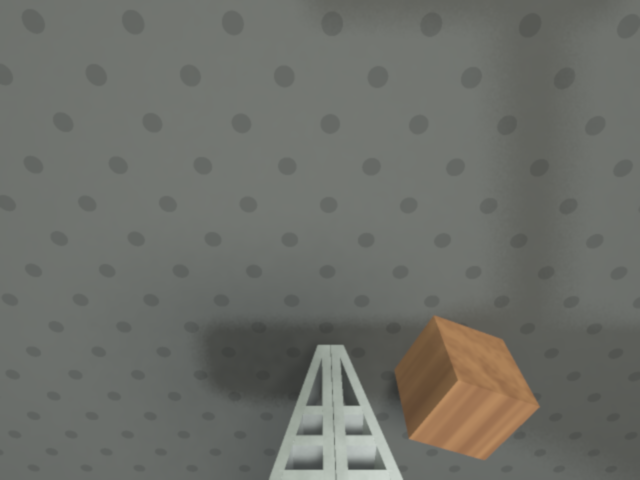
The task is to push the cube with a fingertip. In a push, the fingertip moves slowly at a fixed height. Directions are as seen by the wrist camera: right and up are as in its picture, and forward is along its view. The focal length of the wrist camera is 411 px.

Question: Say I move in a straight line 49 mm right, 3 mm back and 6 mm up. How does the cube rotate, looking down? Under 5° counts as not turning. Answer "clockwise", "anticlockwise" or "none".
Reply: clockwise
